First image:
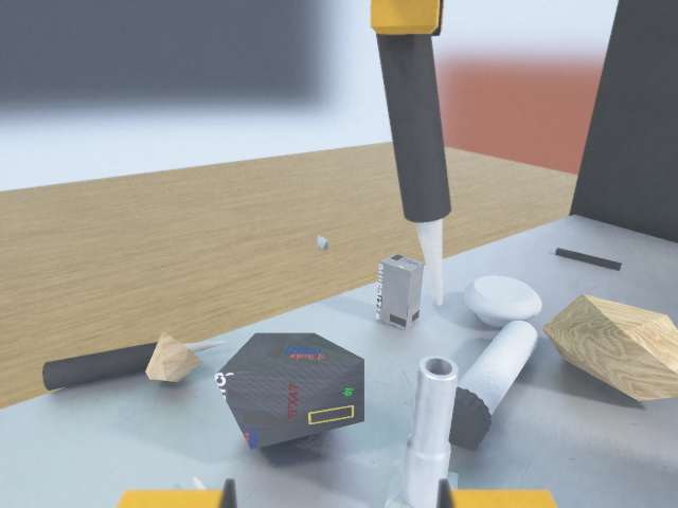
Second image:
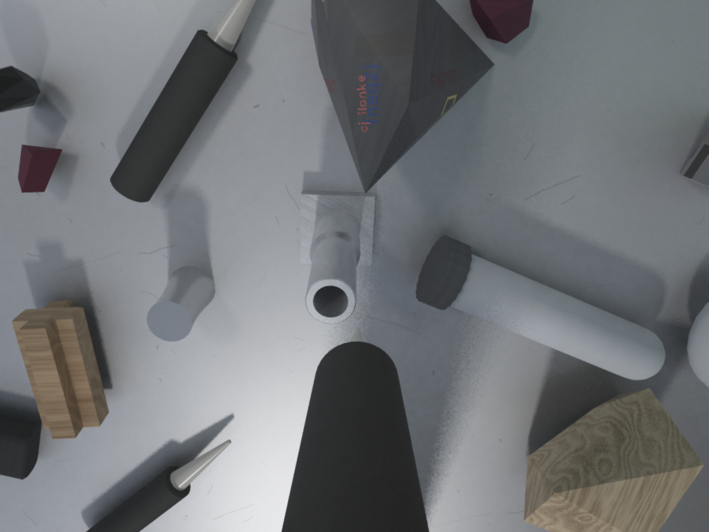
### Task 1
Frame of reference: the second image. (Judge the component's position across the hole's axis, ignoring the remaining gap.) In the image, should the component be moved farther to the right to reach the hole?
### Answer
No

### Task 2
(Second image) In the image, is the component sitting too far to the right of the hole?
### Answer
Yes

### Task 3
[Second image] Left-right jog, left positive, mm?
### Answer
8 mm

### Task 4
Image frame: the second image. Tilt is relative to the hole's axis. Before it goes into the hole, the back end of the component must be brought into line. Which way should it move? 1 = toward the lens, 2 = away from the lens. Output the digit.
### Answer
2

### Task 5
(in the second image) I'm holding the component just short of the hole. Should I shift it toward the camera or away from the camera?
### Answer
I should shift it away from the camera.
